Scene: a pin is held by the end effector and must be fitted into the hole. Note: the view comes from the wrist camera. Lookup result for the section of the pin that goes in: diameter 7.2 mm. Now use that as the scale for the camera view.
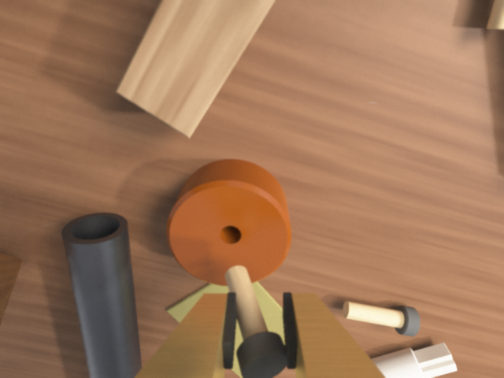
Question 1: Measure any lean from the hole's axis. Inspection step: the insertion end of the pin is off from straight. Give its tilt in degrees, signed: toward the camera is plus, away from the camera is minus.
6.9°

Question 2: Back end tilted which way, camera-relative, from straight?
Away from the camera.

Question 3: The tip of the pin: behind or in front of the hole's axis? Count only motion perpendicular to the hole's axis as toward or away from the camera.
Behind

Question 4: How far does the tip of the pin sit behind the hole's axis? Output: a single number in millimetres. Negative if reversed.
7

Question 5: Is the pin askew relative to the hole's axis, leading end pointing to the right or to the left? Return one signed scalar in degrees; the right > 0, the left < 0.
-17.7

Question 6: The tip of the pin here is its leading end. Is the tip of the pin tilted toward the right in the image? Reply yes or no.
no

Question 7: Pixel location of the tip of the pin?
(236, 274)

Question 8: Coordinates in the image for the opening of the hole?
(230, 235)

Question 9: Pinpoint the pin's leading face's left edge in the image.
(225, 275)

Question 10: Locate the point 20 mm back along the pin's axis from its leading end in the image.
(253, 328)

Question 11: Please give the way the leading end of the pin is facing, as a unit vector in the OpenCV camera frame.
[-0.28, -0.53, 0.80]

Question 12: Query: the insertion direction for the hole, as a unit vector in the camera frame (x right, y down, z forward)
[0.01, -0.41, 0.91]

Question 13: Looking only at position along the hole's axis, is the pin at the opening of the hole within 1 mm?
No

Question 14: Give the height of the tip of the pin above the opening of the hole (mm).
12

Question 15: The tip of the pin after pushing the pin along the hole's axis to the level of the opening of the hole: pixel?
(238, 252)
